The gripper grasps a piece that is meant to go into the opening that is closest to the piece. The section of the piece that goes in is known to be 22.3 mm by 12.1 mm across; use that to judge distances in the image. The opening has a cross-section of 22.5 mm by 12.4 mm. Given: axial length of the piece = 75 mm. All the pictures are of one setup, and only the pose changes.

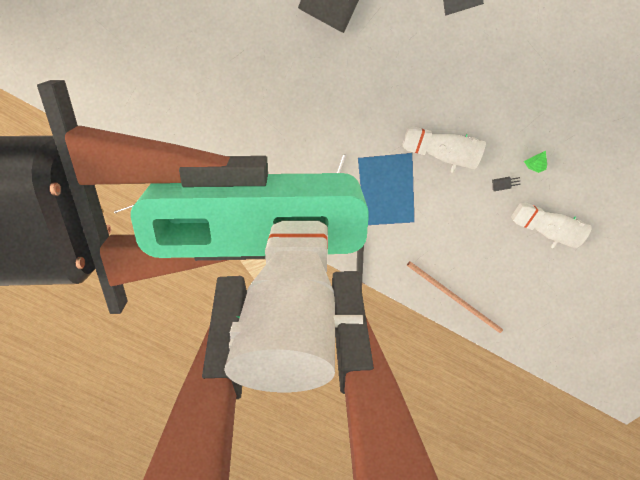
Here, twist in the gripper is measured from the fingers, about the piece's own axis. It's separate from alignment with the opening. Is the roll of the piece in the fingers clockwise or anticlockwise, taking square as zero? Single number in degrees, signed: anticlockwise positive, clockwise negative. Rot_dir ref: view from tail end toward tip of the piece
0

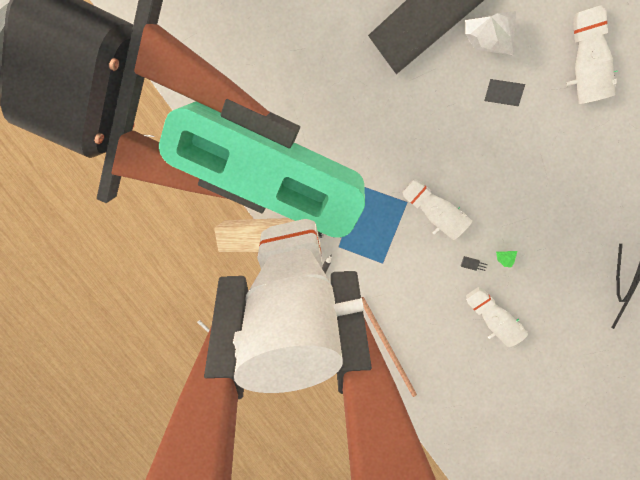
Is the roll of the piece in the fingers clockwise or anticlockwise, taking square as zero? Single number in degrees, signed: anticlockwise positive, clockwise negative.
12

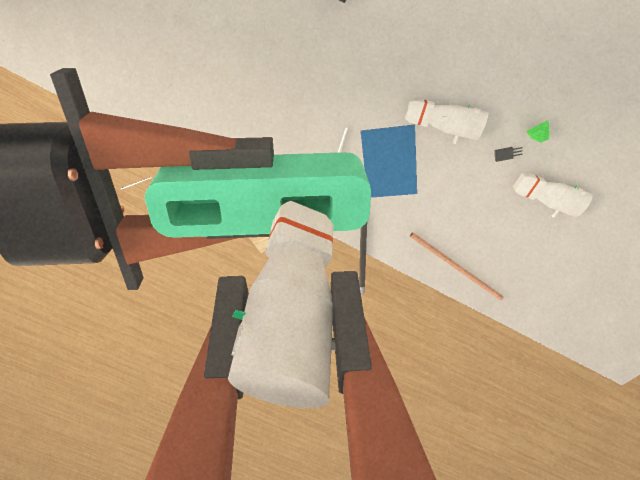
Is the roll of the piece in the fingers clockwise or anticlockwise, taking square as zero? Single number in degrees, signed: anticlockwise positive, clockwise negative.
-25

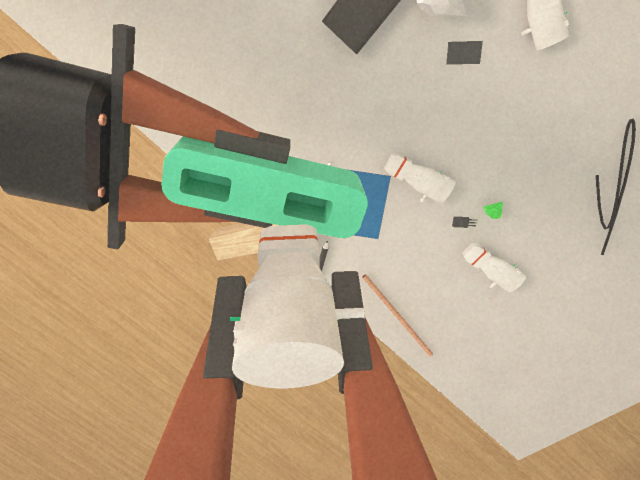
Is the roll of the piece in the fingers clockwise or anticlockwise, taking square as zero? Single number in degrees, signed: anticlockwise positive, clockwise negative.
0

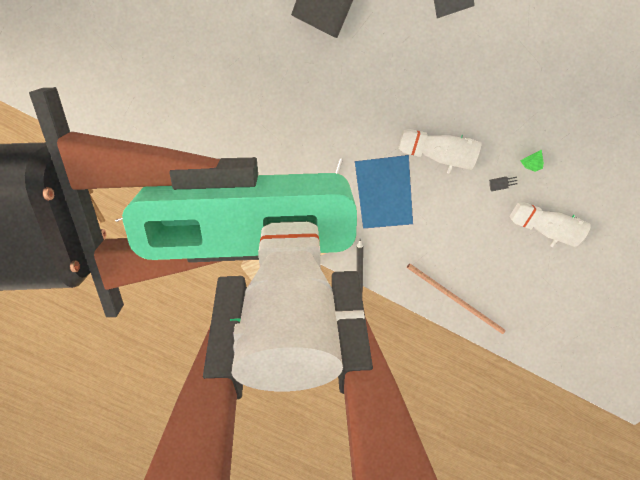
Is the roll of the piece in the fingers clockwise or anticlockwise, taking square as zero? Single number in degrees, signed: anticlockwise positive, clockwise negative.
0

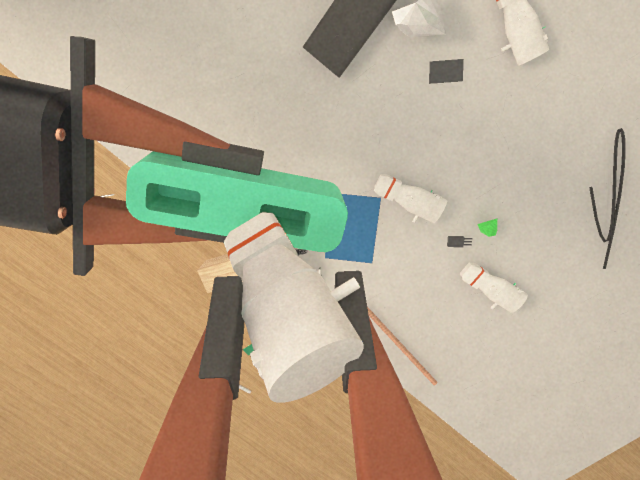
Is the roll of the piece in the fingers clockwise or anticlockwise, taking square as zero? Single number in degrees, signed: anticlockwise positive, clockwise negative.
23

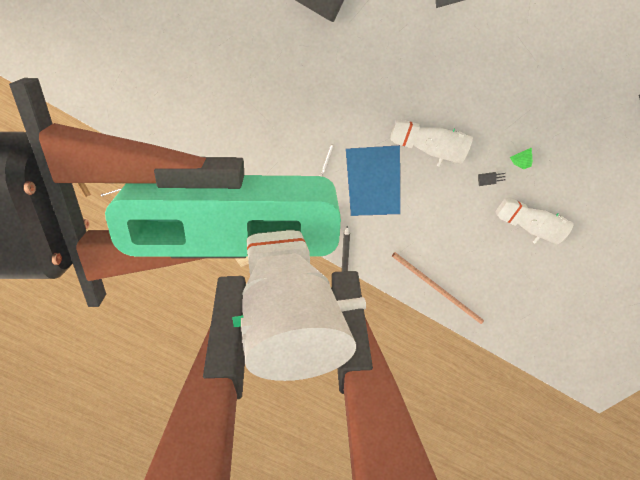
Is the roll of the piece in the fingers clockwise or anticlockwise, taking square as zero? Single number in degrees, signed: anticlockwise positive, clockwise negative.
1

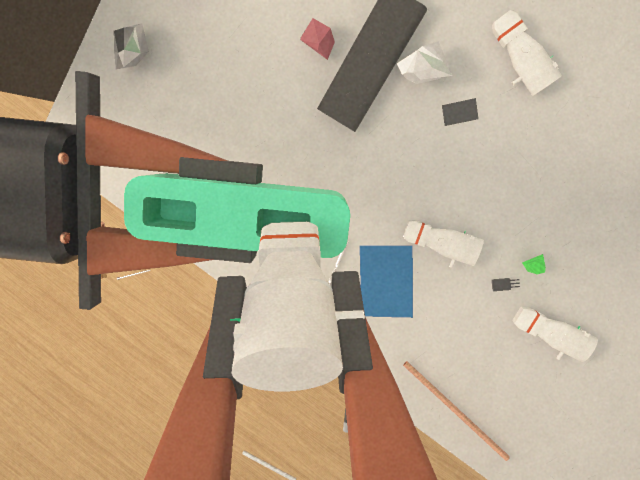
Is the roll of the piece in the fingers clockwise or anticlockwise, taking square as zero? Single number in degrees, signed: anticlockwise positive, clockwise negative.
0
